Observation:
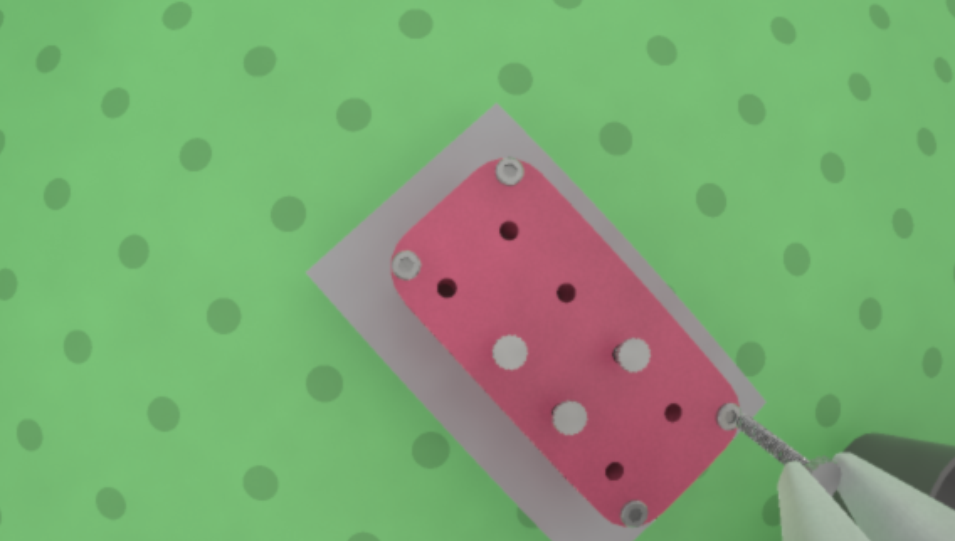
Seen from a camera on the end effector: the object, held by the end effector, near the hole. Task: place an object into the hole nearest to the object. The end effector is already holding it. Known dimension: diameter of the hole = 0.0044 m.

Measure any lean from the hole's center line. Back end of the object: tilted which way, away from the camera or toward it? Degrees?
Away from the camera, 8°

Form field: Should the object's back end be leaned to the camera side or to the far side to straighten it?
The back end should be leaned 8° to the camera side.

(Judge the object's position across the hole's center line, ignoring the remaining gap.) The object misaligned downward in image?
No

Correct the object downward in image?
Yes

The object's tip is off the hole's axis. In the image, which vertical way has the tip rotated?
Up
